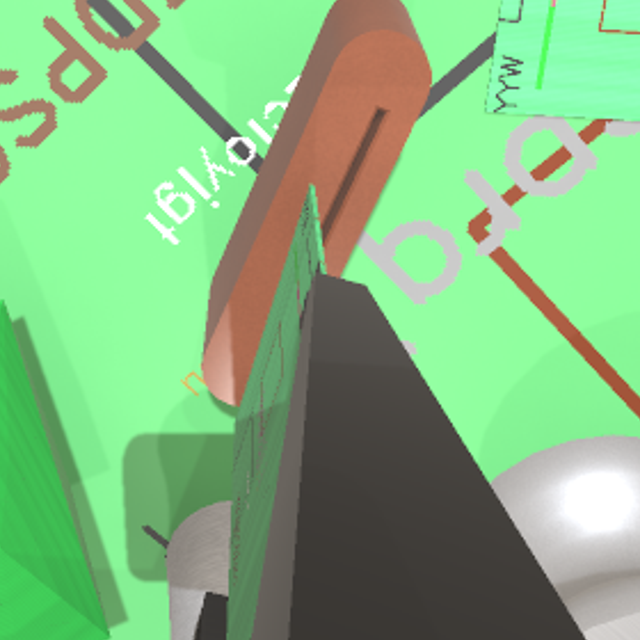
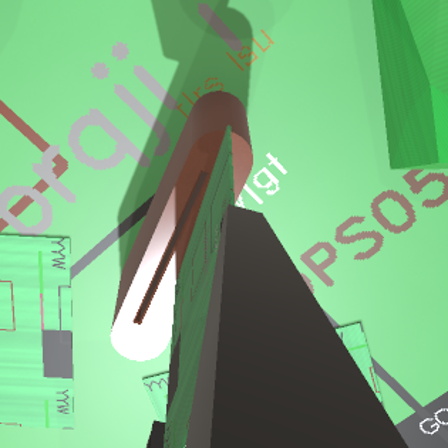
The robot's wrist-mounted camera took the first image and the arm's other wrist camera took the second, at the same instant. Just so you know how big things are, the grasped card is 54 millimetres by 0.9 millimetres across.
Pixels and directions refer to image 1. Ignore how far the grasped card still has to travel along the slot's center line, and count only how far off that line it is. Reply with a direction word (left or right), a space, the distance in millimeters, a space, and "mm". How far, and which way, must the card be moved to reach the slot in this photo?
right 10.3 mm
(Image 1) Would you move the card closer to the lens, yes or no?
Yes
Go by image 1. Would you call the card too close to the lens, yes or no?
No
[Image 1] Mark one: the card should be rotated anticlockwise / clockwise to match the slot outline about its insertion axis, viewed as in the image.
clockwise
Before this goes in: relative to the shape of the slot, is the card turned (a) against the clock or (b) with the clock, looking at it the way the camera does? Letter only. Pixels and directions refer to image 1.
a
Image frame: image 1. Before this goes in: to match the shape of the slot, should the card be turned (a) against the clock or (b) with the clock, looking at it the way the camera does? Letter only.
b
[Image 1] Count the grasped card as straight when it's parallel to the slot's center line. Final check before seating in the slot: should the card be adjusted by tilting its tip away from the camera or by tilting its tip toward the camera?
It should be adjusted by tilting its tip 2° toward the camera.
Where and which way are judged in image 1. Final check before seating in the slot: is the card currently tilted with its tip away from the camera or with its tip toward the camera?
It is tilted with its tip 2° away from the camera.
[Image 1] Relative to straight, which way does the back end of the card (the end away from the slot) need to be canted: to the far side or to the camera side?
Far side
